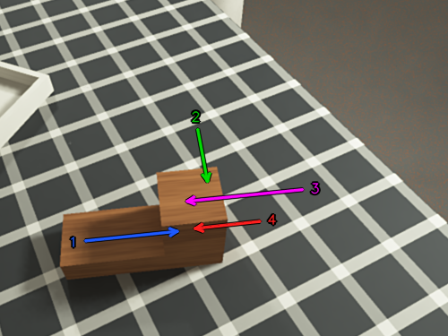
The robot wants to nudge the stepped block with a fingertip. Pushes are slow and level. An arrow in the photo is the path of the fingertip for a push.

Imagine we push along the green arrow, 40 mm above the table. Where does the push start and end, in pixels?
From [197, 129] to [207, 181]

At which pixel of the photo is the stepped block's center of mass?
[161, 227]

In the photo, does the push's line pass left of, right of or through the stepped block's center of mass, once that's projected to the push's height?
Right of it

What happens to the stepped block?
It slides, and turns clockwise by about 15° (seen from above).
